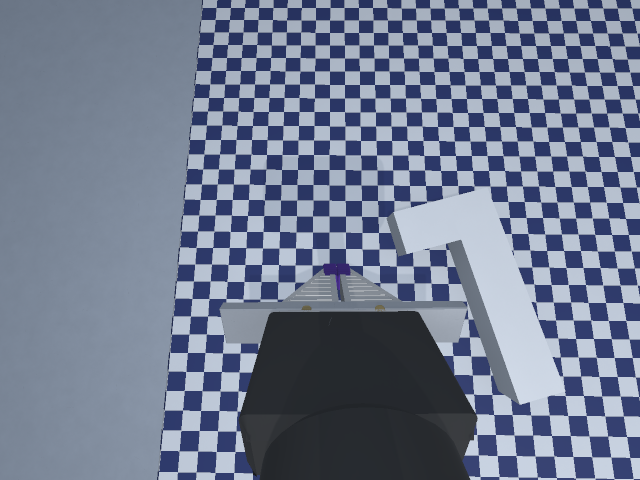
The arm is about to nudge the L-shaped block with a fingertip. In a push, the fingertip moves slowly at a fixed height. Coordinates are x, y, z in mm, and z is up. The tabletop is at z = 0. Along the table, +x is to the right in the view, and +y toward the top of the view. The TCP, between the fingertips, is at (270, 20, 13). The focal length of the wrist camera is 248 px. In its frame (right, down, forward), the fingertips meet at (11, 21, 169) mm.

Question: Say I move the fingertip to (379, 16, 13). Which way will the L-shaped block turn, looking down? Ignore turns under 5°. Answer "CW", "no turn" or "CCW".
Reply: no turn

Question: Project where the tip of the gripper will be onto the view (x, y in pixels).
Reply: (496, 276)

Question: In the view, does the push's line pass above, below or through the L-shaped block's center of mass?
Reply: Through it

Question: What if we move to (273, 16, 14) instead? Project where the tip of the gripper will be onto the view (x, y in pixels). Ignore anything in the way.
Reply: (341, 276)

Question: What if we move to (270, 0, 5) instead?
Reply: (335, 299)

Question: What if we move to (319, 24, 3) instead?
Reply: (403, 264)
